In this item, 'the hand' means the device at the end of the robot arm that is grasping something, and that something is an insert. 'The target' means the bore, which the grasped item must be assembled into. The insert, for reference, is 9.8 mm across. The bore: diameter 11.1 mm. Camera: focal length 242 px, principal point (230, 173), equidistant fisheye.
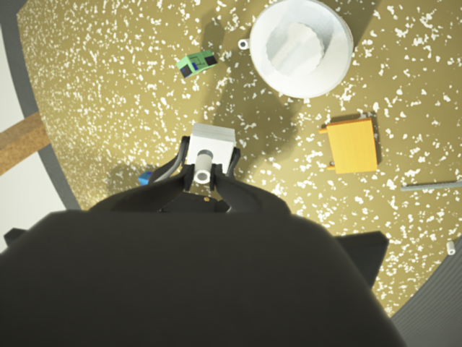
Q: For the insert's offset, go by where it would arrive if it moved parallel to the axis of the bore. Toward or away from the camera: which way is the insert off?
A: Toward the camera
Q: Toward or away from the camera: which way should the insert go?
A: Away from the camera
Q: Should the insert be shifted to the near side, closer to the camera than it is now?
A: No
